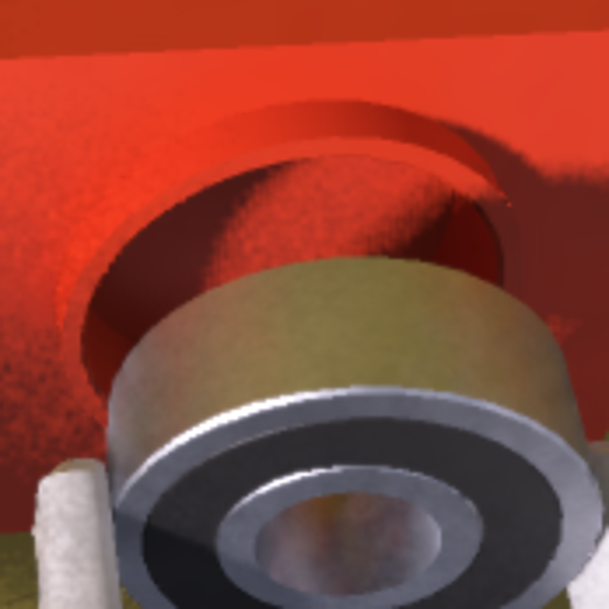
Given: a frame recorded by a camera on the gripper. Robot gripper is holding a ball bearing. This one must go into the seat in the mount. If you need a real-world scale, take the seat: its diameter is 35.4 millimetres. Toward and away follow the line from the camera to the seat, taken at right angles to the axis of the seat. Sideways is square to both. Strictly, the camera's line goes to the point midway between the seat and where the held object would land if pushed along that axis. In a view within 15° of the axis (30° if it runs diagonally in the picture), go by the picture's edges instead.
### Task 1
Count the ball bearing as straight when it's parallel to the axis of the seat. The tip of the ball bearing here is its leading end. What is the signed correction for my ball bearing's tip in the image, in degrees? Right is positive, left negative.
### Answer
-8°
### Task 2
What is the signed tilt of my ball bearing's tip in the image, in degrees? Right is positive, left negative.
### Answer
8°
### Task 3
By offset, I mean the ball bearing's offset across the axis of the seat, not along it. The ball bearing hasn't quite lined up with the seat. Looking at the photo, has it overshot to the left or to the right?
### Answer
It has overshot to the right.
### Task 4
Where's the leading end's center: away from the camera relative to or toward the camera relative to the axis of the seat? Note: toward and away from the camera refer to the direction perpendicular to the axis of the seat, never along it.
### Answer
Toward
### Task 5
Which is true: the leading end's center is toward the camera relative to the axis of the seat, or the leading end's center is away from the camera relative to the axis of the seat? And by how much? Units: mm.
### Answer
Toward, 2 mm
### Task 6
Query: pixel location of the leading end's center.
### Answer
[331, 418]
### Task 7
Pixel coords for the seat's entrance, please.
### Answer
[290, 323]
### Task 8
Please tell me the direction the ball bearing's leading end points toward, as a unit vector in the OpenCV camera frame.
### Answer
[0.07, -0.76, 0.65]
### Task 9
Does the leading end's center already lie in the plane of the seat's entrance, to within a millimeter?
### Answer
No
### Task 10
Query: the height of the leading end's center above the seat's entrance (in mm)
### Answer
13 mm
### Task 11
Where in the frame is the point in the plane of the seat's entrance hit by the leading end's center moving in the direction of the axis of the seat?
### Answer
[295, 304]
